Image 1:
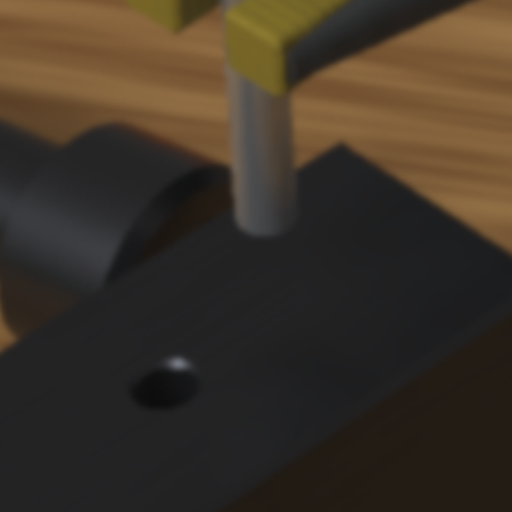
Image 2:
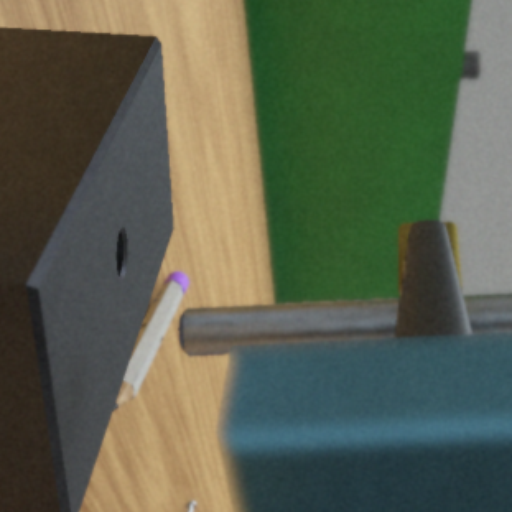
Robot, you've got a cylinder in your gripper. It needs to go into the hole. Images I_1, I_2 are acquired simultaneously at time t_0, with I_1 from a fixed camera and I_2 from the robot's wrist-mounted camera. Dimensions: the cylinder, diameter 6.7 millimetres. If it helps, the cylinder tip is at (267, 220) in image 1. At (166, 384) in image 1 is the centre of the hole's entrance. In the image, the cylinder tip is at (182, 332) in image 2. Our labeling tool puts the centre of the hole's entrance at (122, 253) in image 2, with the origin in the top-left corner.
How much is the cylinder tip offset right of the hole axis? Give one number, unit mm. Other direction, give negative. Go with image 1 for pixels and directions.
13.7
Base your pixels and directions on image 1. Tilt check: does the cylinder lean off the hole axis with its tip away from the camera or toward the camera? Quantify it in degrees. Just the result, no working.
5 degrees away
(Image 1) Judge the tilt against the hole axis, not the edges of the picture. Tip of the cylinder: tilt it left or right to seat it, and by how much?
Right by 4°
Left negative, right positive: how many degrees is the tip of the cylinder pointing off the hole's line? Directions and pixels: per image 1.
-4°
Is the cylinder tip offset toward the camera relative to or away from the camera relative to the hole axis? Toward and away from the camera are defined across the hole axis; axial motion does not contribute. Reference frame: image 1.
away
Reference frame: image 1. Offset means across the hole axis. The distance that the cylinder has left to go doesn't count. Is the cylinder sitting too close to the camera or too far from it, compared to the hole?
Too far
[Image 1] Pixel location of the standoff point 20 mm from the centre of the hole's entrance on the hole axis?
(139, 247)
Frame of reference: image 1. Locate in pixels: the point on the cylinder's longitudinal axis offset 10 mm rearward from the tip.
(263, 155)
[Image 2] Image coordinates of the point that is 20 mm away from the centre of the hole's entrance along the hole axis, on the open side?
(259, 258)
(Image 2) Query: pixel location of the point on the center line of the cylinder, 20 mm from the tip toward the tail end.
(328, 325)
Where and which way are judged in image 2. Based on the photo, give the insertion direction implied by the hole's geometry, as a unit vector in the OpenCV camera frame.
[-0.99, -0.03, -0.10]
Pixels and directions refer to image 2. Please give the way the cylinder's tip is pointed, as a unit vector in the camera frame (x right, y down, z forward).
[-1.00, 0.05, -0.03]
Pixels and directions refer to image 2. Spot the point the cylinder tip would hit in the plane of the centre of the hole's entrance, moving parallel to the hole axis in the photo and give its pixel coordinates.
(98, 330)
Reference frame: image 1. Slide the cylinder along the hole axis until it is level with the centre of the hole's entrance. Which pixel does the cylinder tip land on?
(279, 295)
